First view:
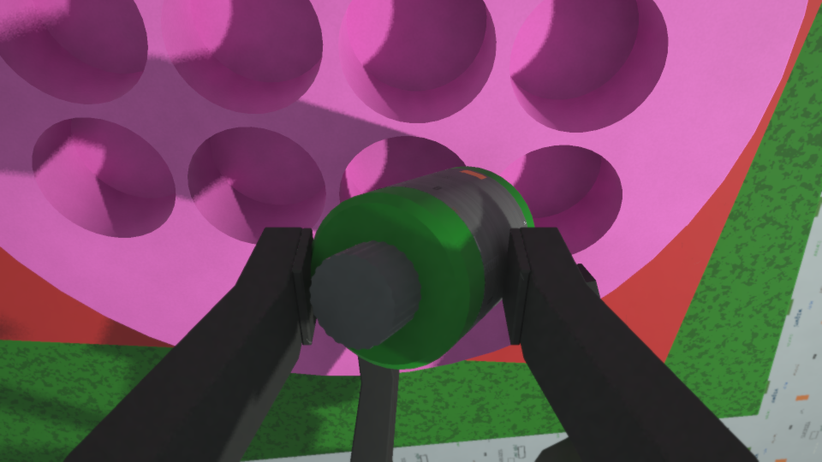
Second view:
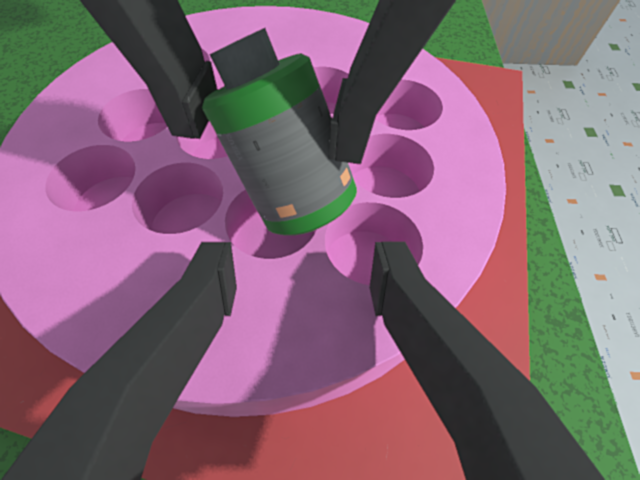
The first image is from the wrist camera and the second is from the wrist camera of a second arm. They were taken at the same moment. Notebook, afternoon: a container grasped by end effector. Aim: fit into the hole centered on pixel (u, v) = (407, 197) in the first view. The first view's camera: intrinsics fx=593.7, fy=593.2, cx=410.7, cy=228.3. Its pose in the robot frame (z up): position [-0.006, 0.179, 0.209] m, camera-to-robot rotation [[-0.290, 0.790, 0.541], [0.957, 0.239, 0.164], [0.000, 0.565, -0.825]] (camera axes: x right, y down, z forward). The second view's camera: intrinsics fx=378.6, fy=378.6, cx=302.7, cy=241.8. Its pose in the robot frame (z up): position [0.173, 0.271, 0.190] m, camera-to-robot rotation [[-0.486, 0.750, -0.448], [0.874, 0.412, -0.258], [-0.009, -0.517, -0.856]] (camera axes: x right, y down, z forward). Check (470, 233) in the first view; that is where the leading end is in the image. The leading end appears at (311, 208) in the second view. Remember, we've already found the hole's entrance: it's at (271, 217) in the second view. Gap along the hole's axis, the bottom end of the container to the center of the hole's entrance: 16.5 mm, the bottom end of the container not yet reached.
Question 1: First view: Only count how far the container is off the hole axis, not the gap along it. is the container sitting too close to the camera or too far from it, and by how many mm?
too far from the camera, 4 mm
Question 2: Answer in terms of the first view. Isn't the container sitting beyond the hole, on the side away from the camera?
Yes
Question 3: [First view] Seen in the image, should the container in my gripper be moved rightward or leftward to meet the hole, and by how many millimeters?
Leftward, 19 mm
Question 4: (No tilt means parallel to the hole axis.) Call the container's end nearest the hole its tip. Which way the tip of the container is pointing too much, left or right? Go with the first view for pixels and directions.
It points too much to the right.
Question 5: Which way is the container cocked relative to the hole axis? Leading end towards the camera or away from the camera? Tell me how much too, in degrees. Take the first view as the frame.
23° away
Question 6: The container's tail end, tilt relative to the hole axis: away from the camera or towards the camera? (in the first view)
towards
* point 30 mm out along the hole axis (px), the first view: (406, 252)
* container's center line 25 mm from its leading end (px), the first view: (436, 252)
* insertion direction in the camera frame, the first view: [0.00, -0.56, 0.83]
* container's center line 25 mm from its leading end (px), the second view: (288, 155)
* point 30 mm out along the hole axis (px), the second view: (265, 175)
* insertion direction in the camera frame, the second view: [0.01, 0.52, 0.86]
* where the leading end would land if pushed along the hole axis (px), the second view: (311, 229)
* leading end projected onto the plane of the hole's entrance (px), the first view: (466, 204)
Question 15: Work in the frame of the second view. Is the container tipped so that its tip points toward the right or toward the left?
Its tip points toward the right.
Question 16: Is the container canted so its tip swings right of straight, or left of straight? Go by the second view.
Right
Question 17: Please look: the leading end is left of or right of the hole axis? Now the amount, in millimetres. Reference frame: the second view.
18 mm right
